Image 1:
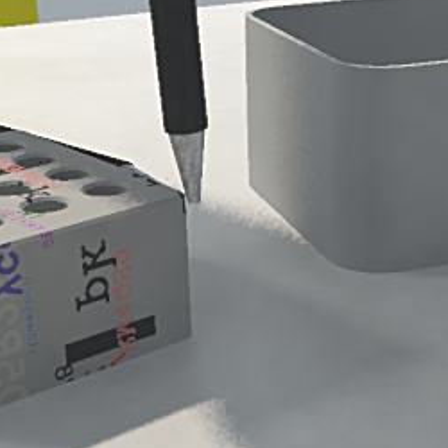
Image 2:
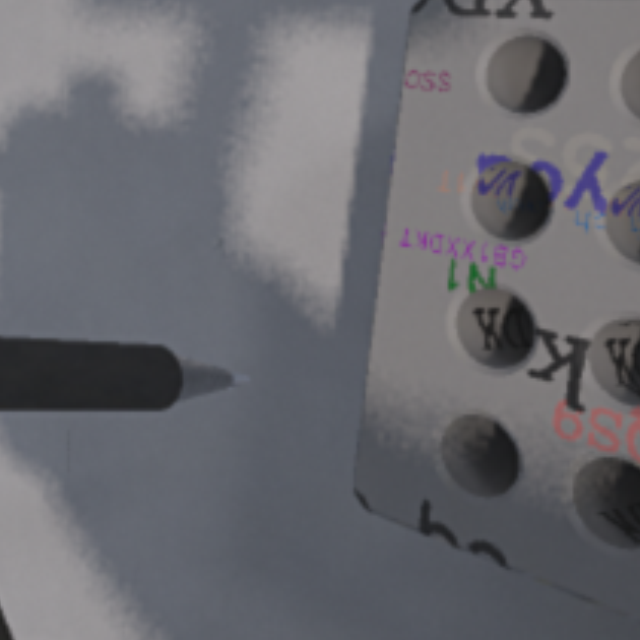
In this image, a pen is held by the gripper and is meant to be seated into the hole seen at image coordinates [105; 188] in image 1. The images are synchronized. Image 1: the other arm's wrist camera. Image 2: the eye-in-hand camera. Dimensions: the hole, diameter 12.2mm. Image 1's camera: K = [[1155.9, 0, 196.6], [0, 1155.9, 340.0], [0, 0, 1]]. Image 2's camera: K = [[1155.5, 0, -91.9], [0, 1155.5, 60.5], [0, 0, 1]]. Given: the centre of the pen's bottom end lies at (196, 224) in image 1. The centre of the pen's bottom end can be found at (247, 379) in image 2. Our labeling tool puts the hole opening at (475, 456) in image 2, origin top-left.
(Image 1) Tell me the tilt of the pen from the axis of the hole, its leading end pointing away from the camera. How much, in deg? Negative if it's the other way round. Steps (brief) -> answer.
Leading end at (196, 224)
50 mm back along its center line: (175, 27)
If it were straight, that would be at (187, 24)
The difference has a component of 1.1 px closer to the camera
At about 0.81 px/mm, that's 1.1 / 0.81 = 1.4 mm
Its back end leans asin(1.4 / 50) = 2° that way, so its leading end points farther from the camera
Final answer: 2

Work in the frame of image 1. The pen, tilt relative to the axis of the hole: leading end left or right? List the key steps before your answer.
Leading end at (196, 224)
50 mm back along its center line: (175, 27)
If it were straight, that would be at (187, 24)
The difference has a component of 12.8 px left
At about 4.24 px/mm, that's 12.8 / 4.24 = 3.0 mm
Its back end leans asin(3.0 / 50) = 3° that way, so its leading end points right
Final answer: right

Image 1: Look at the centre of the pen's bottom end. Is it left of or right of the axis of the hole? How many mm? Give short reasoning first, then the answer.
Leading end at (196, 224), hole at (105, 188)
Gap along the axis ≈ 0.2 mm
Pushed straight in, it lands at (196, 225)
Its miss has a component of 88.1 px right
Scale that way ≈ 3.73 px/mm
Offset = 88.1 / 3.73 = 23.6 mm
Final answer: 23.6 mm right

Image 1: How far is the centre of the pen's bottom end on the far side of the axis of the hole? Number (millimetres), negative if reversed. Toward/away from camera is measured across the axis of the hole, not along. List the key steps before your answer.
Image 1: leading end at (196, 224), hole at (105, 188)
Image 2: leading end at (247, 379), hole at (475, 456)
Let g be the gap along the axis, d the offset away from image 1's camera, and s the offset to the right in image 1
s ≈ 23.6 mm
In image 1 it looks -10.8 mm out along the axis: 0.95 g + 0.31 d - 0.01 s = -10.8
In image 2 it looks -19.2 mm across the axis (down is positive): 0.88 d + 0.48 s = -19.2
Solving: g = 0.2 mm, d = -34.7 mm
Final answer: -34.7

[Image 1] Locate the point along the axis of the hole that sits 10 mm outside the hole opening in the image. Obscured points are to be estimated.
(103, 153)

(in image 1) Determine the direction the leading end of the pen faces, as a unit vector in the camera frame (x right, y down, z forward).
[0.10, 0.88, 0.46]

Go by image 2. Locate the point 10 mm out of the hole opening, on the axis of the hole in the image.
(441, 461)

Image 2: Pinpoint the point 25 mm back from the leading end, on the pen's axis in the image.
(158, 377)

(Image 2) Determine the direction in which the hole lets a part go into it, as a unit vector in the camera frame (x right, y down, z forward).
[0.79, 0.12, 0.60]

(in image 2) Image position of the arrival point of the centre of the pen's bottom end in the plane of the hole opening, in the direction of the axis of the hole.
(248, 379)

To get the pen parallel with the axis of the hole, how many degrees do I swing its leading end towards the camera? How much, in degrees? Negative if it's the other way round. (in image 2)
2
